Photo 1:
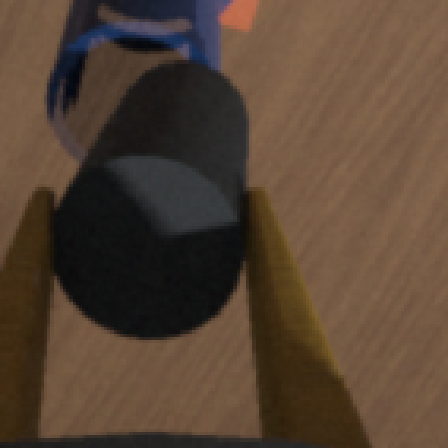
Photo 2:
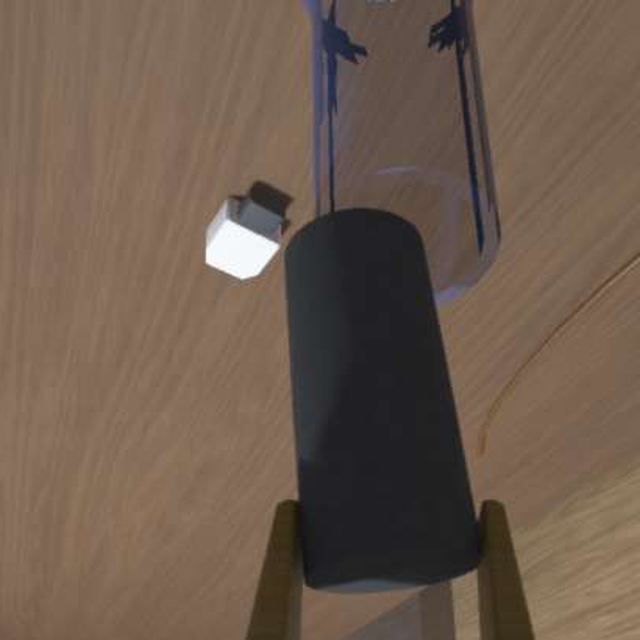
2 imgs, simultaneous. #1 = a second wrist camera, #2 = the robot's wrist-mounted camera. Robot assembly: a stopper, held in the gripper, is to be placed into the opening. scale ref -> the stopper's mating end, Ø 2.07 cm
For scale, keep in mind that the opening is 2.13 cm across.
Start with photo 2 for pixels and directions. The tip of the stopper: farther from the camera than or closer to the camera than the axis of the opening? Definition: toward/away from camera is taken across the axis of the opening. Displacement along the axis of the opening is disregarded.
closer

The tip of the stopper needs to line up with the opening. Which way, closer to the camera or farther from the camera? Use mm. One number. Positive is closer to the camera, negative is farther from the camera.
-1.8

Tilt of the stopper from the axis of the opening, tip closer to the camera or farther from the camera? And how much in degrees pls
closer, 8°

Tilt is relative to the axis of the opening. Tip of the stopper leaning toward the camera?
Yes

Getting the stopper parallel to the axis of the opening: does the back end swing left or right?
left

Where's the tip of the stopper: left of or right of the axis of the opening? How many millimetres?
left, 7.3 mm

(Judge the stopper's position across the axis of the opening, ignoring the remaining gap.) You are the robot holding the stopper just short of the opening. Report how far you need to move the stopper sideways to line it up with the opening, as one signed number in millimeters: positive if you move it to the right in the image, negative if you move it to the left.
+7.3 mm
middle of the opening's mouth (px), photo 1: (133, 103)
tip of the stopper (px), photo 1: (183, 124)
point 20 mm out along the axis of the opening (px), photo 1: (125, 168)
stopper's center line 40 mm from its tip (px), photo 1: (149, 234)
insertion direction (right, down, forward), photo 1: [0.04, -0.36, 0.93]
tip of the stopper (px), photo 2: (354, 257)
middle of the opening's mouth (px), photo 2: (407, 246)
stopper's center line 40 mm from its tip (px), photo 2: (390, 541)
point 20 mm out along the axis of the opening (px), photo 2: (415, 367)
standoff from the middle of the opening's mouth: 3.1 mm
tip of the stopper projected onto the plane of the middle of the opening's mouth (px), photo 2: (353, 239)
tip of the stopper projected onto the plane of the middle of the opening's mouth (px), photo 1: (183, 114)

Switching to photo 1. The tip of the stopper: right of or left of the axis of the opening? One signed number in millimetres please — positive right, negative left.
+7.5

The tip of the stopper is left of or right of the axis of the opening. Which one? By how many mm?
right, 7.5 mm
